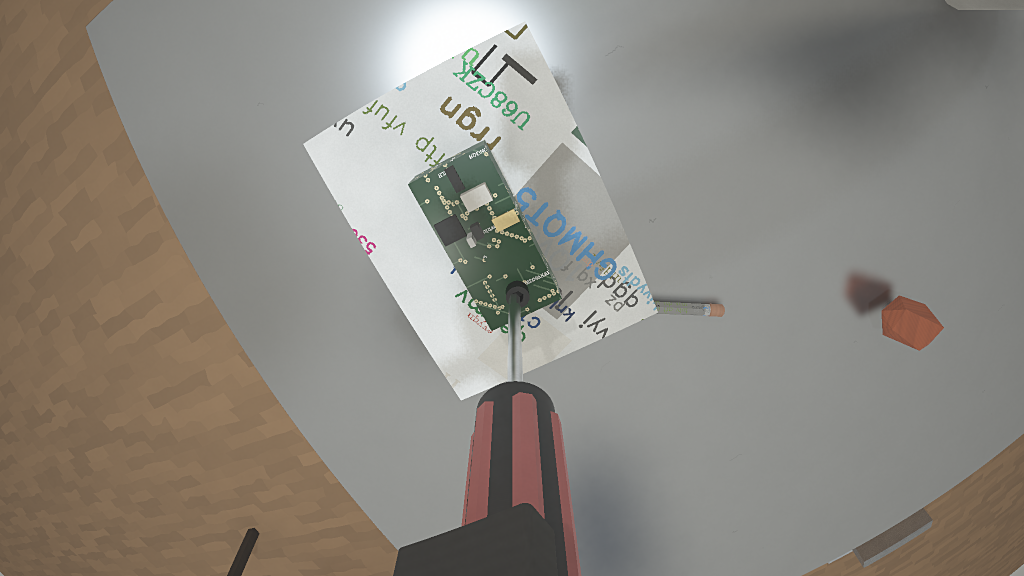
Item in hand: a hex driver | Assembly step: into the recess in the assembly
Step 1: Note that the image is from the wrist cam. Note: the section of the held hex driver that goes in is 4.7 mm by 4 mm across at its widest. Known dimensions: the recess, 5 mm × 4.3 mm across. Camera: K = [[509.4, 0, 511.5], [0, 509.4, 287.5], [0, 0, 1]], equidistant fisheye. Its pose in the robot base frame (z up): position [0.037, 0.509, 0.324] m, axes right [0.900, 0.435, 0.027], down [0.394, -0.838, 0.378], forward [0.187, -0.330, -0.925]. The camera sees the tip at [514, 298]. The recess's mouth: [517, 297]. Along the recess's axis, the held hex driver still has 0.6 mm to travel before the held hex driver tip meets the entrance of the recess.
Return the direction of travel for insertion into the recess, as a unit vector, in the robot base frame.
[0.00, 0.00, -1.00]
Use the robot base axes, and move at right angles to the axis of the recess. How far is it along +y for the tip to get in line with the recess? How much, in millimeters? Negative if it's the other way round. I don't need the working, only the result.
0.6
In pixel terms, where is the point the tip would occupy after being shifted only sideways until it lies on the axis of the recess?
[517, 298]
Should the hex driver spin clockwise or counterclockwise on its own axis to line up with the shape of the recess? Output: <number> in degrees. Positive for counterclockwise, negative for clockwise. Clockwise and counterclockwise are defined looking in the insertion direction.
16
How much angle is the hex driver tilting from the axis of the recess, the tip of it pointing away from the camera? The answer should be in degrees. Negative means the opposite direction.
1
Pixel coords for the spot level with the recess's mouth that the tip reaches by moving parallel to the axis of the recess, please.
[514, 297]
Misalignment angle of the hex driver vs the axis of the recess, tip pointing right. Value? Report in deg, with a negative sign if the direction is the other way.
1
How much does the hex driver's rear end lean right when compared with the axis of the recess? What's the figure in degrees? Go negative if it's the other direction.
-1
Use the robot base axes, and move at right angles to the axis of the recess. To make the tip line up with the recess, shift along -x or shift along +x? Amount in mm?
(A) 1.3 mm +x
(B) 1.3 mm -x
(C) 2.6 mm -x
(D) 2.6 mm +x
A
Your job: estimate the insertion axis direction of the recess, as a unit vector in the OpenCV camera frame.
[-0.03, -0.38, 0.93]
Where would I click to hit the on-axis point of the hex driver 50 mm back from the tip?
[514, 357]
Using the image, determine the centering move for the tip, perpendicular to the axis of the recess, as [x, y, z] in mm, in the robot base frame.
[1.3, 0.6, 0.0]
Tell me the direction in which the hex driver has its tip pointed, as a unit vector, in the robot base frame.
[0.03, 0.00, -1.00]
